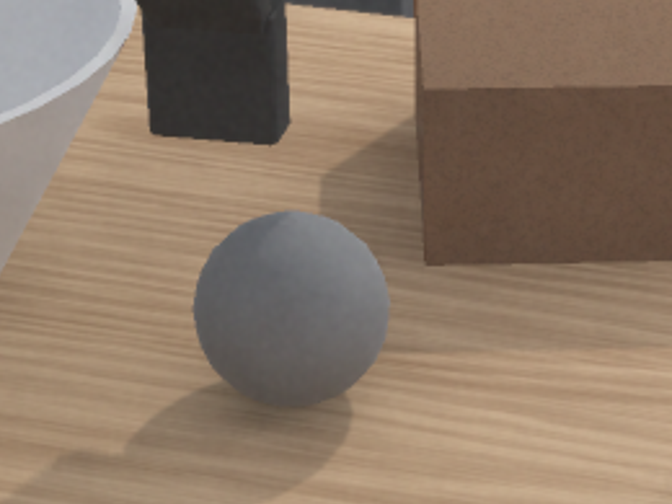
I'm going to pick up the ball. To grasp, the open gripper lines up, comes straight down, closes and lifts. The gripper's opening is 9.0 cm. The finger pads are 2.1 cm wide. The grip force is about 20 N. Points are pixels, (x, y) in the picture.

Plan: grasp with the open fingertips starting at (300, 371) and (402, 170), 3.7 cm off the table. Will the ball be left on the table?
Yes
